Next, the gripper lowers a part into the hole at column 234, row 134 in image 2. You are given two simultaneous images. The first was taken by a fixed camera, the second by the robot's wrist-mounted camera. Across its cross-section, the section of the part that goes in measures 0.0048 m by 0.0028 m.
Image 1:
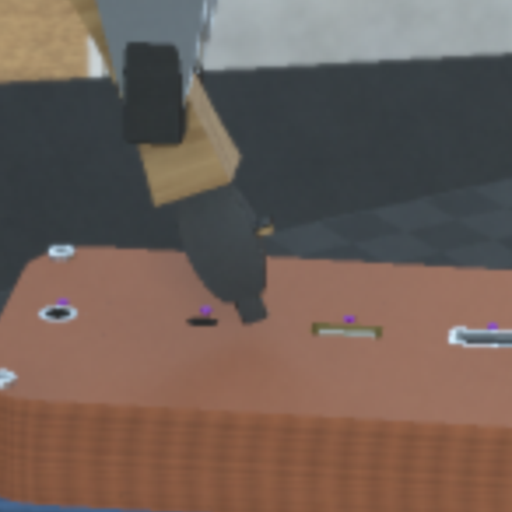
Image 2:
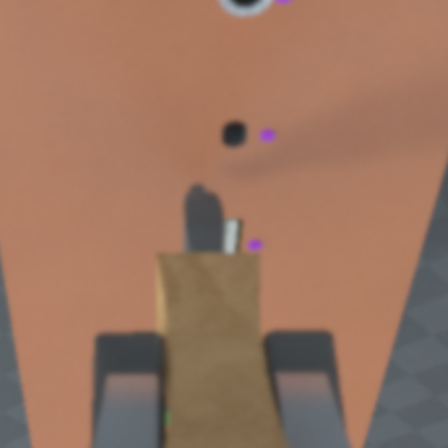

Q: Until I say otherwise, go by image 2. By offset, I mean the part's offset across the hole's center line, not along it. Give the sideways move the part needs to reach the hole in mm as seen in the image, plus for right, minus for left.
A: +5.7 mm
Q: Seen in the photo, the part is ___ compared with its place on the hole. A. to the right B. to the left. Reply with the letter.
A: B
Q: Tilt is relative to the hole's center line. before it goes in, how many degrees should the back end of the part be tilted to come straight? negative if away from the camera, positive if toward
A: -22°
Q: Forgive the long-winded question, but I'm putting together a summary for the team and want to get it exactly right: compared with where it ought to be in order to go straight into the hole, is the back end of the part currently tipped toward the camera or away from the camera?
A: Toward
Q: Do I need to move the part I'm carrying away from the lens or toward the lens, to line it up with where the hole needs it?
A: I need to move it toward the lens.
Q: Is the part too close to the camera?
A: No.
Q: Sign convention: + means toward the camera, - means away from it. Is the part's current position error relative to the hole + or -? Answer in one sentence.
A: The error is -.
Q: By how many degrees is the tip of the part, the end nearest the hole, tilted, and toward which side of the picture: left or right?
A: 2° to the left
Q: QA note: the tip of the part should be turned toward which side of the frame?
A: Right
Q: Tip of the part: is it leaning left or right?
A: Left.
